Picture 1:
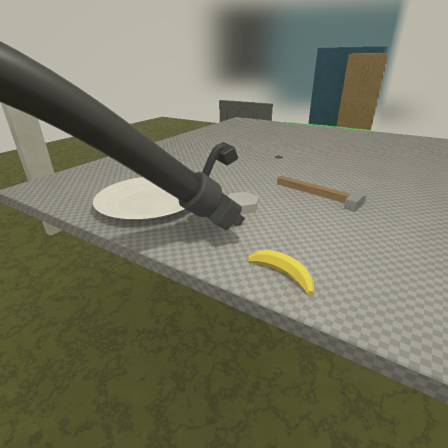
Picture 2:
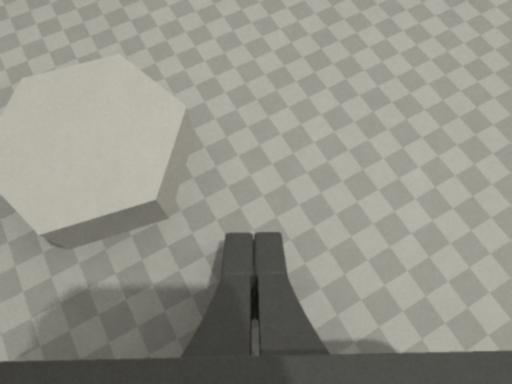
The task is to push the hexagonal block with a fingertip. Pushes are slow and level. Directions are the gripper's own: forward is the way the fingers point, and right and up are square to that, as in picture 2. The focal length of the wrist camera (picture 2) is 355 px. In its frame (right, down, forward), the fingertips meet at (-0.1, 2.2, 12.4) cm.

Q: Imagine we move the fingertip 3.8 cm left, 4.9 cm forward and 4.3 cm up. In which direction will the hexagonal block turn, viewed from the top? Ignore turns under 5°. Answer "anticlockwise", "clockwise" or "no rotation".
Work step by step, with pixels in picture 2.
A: The push goes from (253, 254) to (161, 103).
In picture 2, it goes mostly up.
The center of mass is at (95, 148). Projected to the push's height, it's at (98, 151).
The push's line passes right of the center of mass.
Pushing up, right of the center of mass, turns it counterclockwise.
Answer: anticlockwise
